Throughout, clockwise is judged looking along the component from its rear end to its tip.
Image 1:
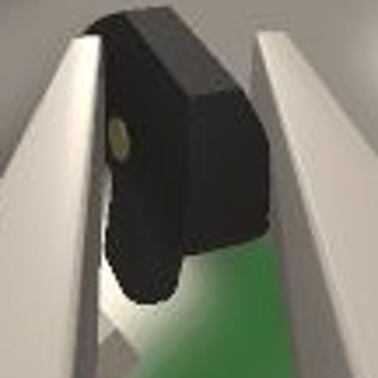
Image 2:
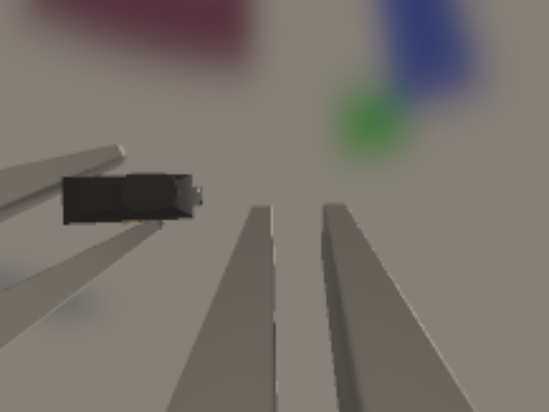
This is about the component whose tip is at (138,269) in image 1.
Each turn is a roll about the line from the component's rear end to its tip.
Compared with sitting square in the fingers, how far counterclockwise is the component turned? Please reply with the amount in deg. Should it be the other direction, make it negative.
23.5
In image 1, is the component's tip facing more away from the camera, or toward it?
away
